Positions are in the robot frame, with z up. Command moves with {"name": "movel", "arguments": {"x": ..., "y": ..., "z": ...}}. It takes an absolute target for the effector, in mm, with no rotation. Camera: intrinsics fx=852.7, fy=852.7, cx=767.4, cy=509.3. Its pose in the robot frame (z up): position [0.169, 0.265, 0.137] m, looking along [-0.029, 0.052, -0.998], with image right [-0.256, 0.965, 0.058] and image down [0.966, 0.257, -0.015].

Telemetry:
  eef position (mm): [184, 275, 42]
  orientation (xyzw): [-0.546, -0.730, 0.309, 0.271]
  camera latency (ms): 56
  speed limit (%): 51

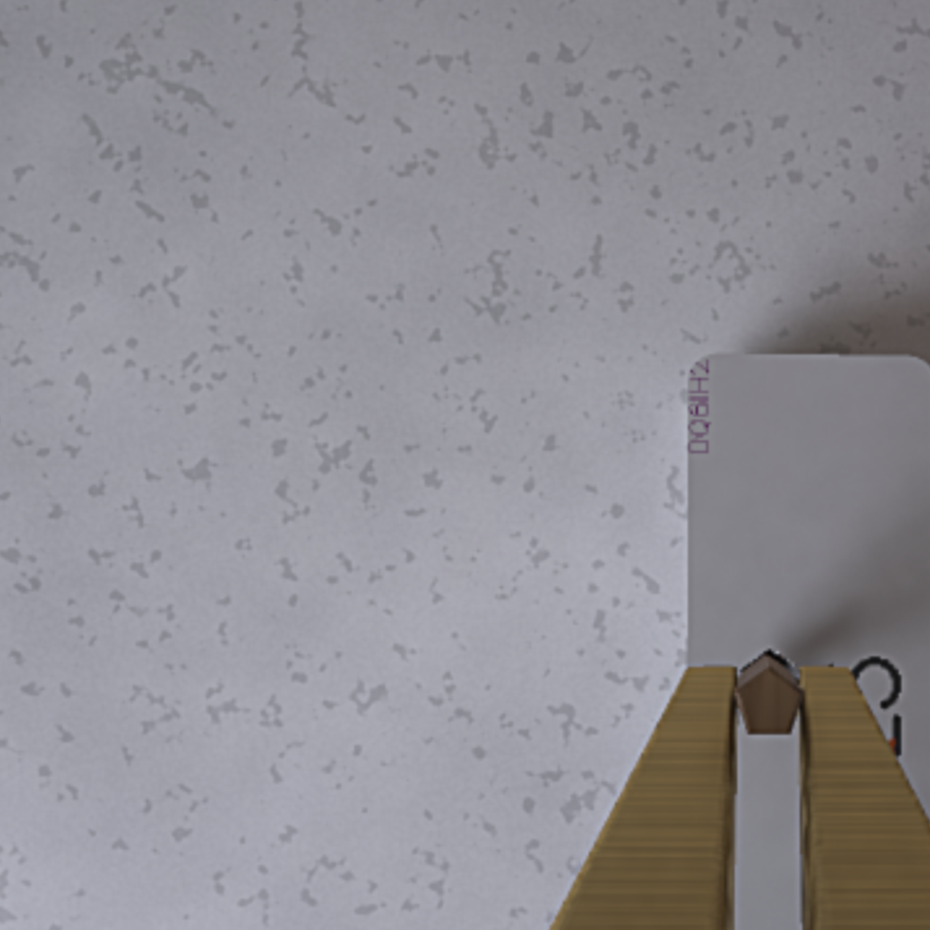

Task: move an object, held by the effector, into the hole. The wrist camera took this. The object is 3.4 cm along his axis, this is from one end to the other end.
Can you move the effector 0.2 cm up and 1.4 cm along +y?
{"name": "movel", "arguments": {"x": 184, "y": 289, "z": 44}}
